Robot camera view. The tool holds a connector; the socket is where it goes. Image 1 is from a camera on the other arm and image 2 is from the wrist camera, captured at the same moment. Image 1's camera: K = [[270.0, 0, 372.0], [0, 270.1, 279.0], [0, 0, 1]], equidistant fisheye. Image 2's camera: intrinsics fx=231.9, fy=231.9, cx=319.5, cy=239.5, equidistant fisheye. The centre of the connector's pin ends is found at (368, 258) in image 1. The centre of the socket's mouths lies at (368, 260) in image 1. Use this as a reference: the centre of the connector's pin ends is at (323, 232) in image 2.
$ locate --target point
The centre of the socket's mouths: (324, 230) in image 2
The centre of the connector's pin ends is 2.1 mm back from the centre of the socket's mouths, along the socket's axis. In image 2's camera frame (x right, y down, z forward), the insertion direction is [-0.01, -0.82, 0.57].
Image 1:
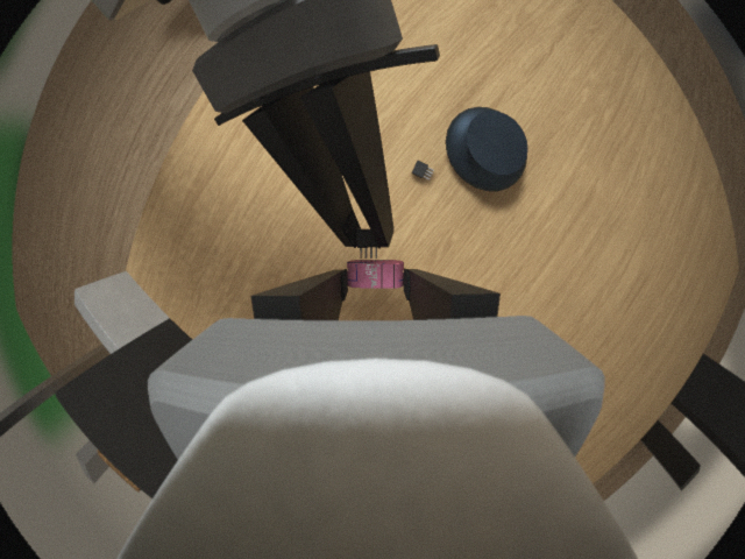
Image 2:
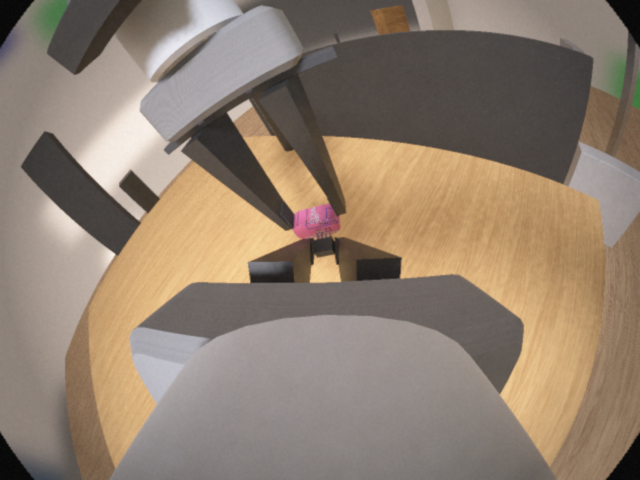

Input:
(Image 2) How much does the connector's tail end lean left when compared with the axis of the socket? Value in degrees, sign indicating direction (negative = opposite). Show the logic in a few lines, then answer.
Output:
Tip at (323, 232)
20 mm back along its center line: (324, 253)
If it were straight, that would be at (324, 253)
The difference has a component of 0.0 px left
At about 1.3 px/mm, that's 0.0 / 1.3 = 0.0 mm
Its tail end leans asin(0.0 / 20) = 0° that way
=> 0
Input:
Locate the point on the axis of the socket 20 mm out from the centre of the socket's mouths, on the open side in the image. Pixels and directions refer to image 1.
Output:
(368, 232)
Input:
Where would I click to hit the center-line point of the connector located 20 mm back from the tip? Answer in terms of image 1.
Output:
(368, 229)
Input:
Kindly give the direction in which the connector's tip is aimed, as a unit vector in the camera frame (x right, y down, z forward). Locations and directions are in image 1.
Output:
[0.01, 0.98, 0.22]
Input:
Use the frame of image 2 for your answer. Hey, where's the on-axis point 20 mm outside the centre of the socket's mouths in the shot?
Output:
(324, 251)
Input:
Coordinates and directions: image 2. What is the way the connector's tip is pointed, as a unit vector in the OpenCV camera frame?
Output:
[-0.01, -0.82, 0.57]
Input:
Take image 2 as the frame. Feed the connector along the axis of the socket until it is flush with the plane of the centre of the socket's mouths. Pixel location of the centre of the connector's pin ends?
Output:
(323, 230)
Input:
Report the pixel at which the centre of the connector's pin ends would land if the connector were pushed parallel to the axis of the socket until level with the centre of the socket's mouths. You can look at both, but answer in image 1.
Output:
(368, 260)
